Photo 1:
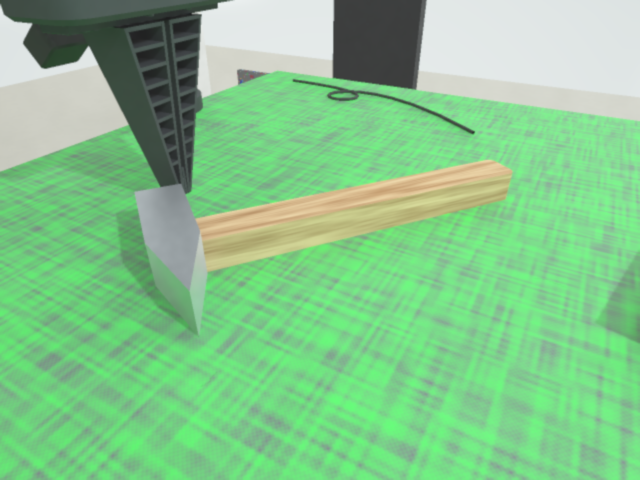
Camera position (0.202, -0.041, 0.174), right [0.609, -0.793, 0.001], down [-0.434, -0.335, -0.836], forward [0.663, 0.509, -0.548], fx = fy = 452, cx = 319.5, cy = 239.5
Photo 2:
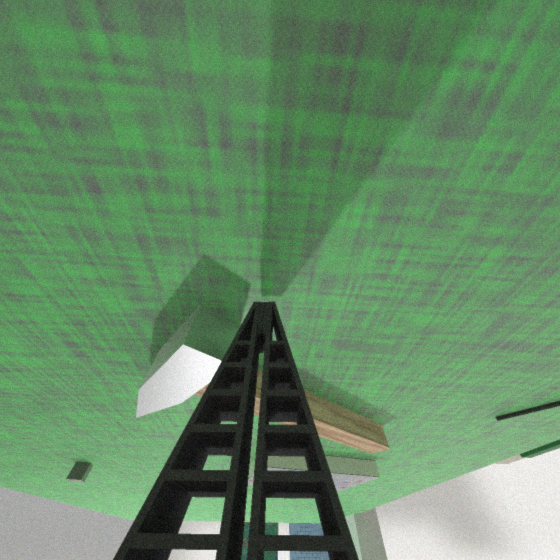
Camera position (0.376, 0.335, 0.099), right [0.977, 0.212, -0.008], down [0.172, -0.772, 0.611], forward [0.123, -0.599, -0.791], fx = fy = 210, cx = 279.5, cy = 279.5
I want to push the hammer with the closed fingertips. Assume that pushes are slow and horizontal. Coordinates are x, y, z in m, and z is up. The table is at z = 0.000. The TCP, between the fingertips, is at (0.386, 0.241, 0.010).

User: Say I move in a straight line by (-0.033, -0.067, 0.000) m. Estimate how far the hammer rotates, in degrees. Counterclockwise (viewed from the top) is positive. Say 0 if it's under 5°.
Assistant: 0
